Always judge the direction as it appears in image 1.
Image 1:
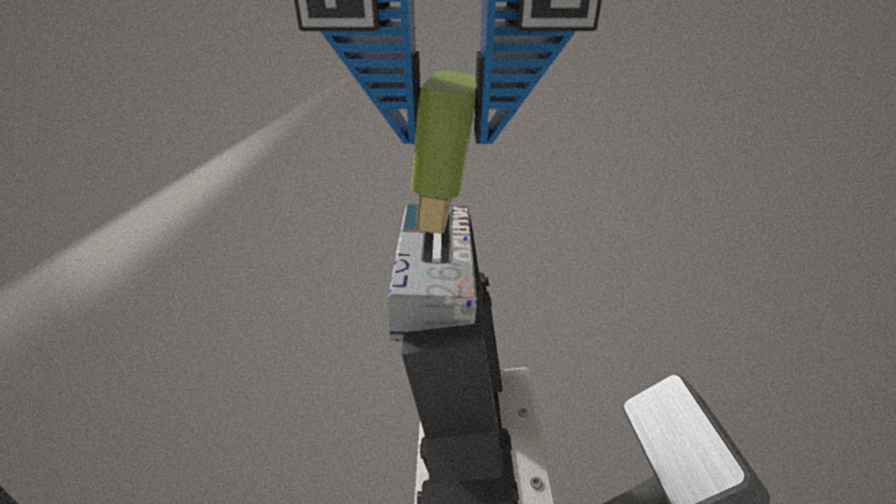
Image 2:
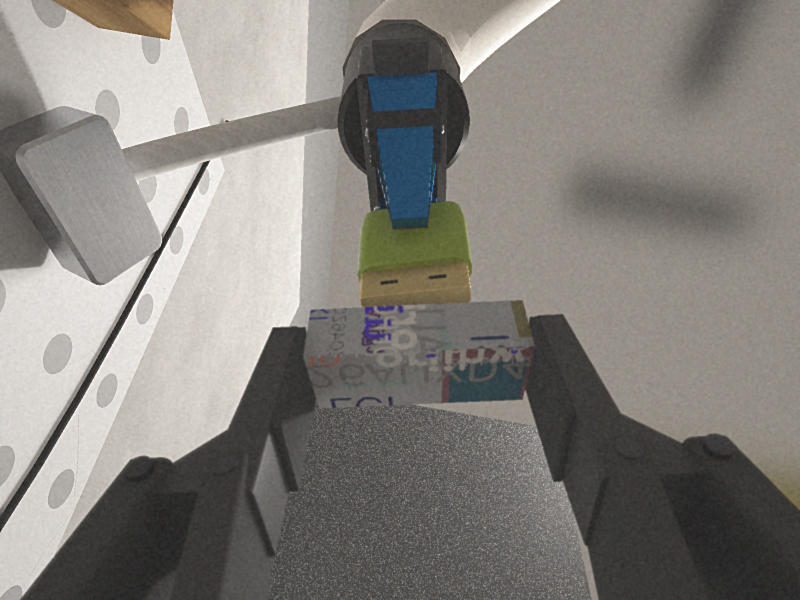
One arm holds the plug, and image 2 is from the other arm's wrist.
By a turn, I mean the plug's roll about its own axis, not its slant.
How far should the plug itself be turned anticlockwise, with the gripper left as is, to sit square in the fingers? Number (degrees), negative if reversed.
6
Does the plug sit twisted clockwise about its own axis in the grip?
Yes
